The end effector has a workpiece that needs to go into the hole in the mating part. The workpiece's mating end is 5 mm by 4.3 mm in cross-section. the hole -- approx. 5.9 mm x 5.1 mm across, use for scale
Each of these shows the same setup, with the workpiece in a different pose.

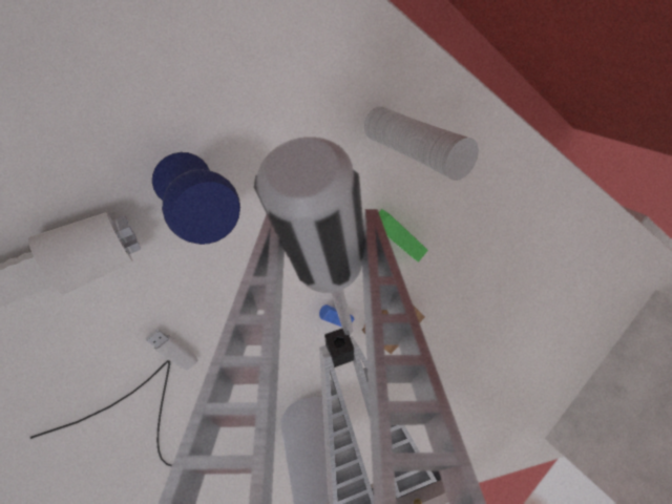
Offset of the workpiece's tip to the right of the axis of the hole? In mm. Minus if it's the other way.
4.7
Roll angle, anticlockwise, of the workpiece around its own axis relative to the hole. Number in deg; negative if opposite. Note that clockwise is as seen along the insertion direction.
0
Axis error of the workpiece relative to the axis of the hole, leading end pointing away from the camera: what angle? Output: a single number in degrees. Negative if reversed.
3

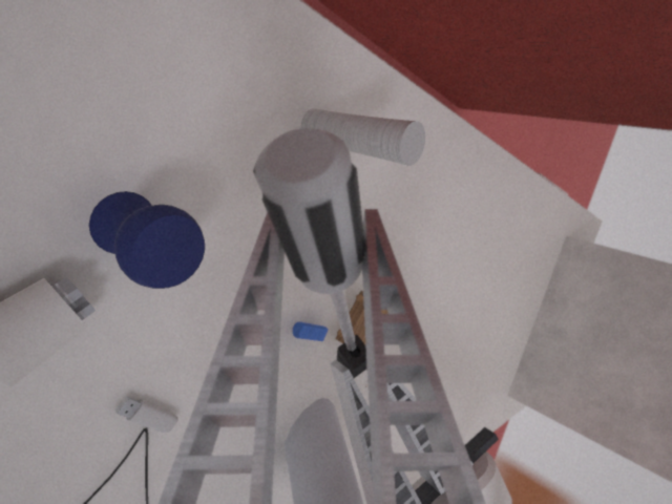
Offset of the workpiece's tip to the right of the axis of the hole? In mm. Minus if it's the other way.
-2.3
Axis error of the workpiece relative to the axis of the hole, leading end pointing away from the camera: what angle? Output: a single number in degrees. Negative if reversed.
2

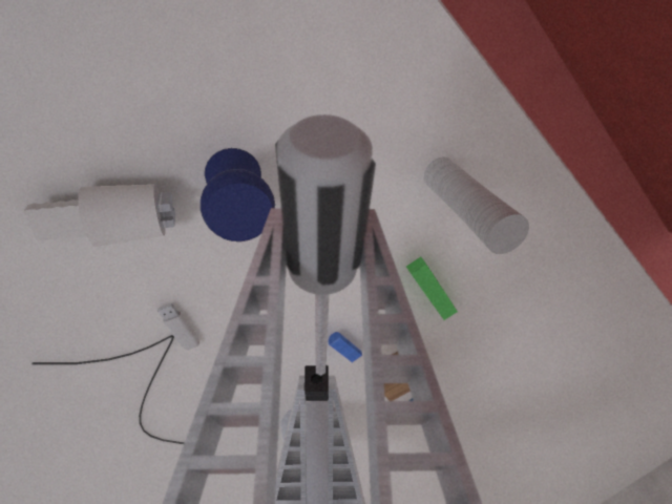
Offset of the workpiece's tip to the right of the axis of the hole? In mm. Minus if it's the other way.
2.2
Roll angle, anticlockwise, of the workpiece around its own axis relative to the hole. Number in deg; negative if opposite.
0
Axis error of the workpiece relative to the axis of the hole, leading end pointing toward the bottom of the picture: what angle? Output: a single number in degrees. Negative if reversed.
6

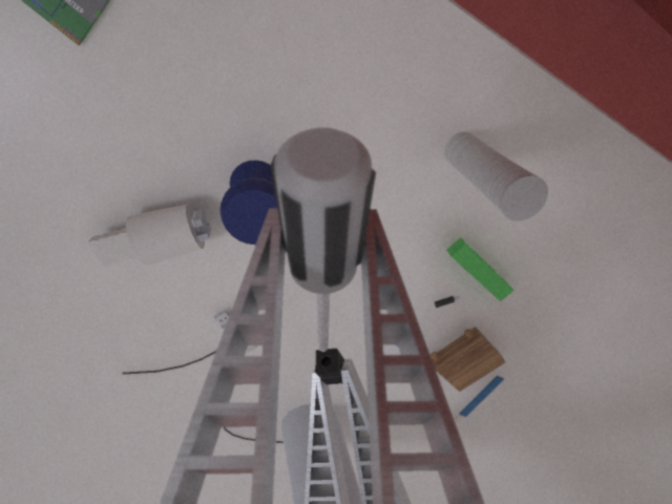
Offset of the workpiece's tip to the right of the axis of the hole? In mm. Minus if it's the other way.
3.5
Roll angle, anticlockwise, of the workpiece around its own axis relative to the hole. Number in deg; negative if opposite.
10
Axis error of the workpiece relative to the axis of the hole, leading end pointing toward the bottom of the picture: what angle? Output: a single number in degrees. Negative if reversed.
-2

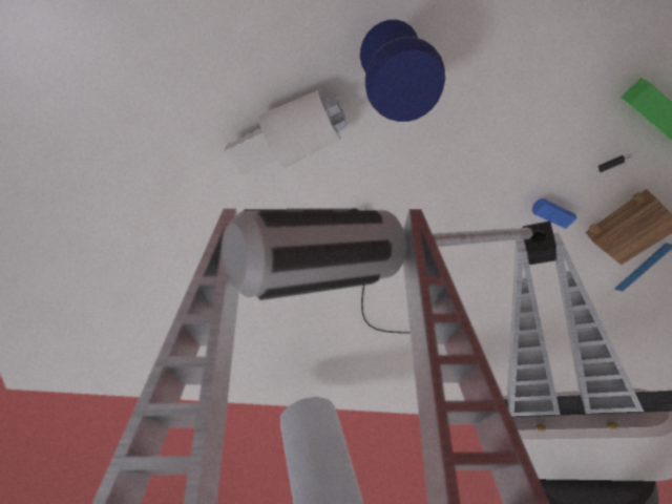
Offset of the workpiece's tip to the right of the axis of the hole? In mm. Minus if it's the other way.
-4.2
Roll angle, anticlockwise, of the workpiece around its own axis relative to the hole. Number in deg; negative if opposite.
0
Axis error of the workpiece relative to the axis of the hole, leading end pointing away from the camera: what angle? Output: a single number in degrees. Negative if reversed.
18

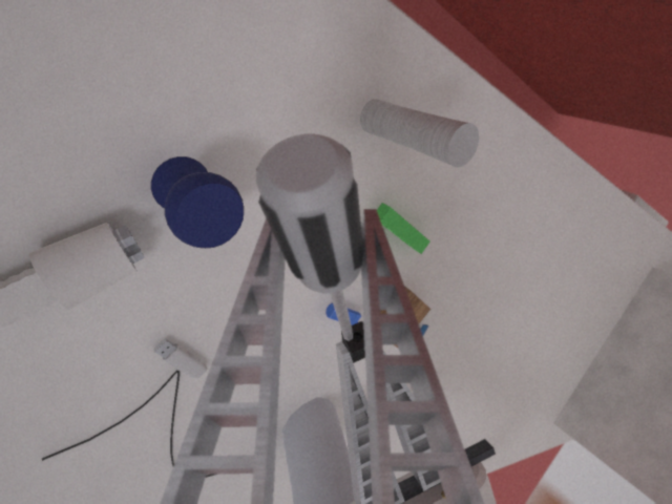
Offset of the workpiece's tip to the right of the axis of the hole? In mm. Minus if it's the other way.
-4.3
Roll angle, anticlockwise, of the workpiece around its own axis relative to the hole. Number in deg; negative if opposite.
-23
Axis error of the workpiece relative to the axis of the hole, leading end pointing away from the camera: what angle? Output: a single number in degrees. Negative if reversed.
2
